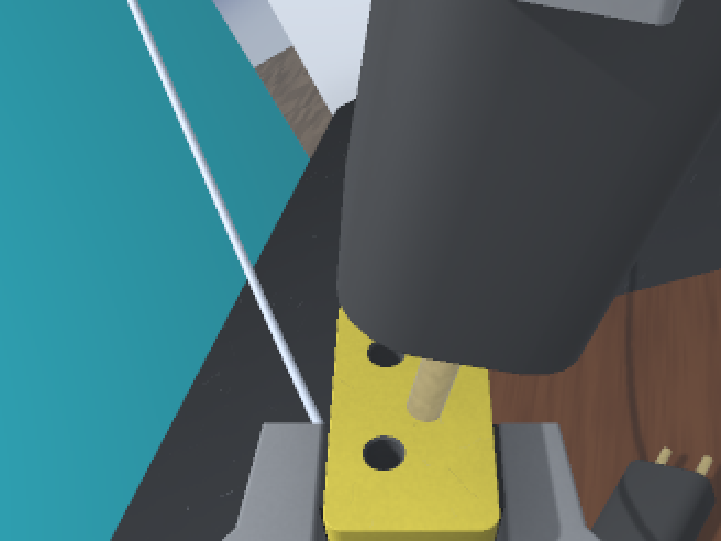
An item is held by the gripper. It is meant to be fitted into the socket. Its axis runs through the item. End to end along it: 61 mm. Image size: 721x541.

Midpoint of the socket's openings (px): (385, 400)
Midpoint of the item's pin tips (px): (421, 357)
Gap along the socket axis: 11.5 mm
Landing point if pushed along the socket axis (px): (420, 413)
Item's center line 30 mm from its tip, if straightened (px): (425, 126)
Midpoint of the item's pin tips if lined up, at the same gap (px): (382, 343)
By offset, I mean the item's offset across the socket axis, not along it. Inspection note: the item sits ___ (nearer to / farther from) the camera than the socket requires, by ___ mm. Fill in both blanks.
Nearer to, 2.6 mm
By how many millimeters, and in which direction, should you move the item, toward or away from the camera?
2.6 mm away from the camera
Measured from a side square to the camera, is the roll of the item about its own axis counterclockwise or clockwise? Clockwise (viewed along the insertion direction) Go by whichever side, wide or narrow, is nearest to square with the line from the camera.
Counterclockwise
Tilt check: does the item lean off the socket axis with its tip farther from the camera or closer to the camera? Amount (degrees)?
Closer, 4°
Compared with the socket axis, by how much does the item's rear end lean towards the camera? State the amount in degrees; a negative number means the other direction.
-4
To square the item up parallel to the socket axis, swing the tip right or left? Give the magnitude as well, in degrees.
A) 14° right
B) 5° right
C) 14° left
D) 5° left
A
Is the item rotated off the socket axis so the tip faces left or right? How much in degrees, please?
Left, 14°
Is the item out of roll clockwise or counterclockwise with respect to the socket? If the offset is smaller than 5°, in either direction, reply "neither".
neither
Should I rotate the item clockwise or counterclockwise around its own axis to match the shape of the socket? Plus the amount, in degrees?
0°
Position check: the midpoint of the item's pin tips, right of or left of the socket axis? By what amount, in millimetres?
Right, 5.1 mm
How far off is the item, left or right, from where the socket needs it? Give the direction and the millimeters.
5.1 mm right
